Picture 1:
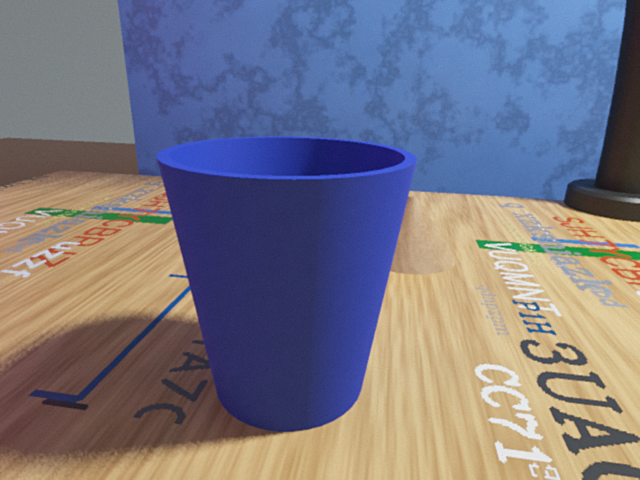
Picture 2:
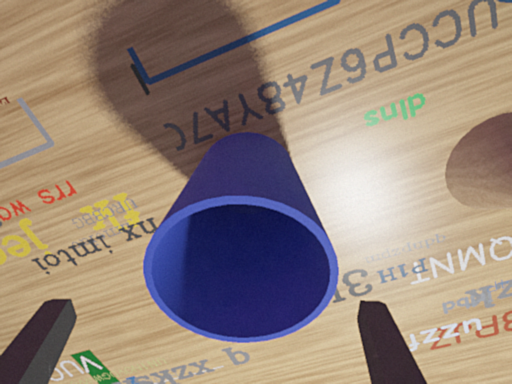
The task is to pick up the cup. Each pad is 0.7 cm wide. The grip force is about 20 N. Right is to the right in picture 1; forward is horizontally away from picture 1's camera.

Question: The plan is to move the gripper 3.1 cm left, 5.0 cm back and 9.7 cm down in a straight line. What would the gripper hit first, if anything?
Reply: Nothing
